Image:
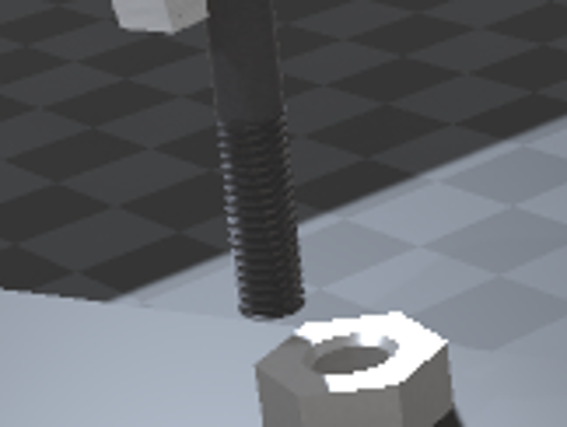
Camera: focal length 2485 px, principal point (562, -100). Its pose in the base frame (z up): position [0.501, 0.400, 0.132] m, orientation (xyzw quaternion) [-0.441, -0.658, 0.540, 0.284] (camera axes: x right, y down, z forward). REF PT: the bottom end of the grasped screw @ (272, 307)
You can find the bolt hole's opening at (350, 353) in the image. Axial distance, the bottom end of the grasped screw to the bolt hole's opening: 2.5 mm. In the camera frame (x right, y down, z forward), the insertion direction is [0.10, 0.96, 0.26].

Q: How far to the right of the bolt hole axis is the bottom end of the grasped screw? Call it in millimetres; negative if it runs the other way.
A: -6.0
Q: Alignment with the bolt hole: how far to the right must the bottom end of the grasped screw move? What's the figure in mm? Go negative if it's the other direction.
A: +6.0
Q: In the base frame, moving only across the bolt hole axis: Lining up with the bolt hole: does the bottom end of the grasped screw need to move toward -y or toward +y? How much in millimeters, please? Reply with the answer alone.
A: 8.5 mm +y
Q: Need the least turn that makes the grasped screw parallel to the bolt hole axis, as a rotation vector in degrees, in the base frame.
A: [1, 2, 0]
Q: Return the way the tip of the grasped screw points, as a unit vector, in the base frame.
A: [0.03, -0.01, -1.00]
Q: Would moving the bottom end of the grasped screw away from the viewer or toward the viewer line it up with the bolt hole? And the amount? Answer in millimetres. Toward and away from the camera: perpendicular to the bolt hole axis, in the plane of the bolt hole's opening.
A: 6.2 mm toward
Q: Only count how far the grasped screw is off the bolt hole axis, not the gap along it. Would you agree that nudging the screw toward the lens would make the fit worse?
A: No
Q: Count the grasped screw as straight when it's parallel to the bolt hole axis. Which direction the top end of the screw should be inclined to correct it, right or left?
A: It should be inclined to the left.
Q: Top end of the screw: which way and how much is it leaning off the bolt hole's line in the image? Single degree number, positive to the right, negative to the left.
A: 2°
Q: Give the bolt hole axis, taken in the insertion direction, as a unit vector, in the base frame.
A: [0.00, 0.00, -1.00]
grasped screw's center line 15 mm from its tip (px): (253, 143)
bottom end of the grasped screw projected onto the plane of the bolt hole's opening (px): (276, 334)
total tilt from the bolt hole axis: 2°
